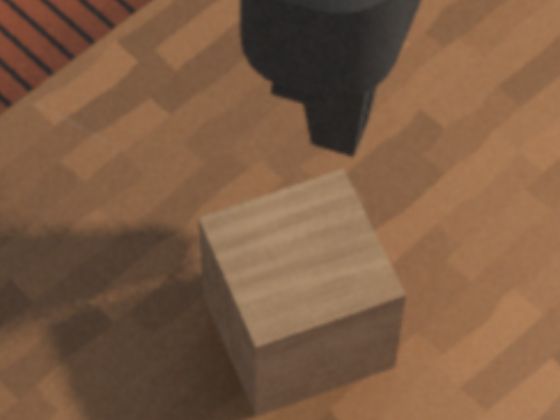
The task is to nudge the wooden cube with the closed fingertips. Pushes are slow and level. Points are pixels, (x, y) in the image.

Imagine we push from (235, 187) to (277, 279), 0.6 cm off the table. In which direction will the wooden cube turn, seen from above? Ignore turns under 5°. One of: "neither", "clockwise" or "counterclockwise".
neither
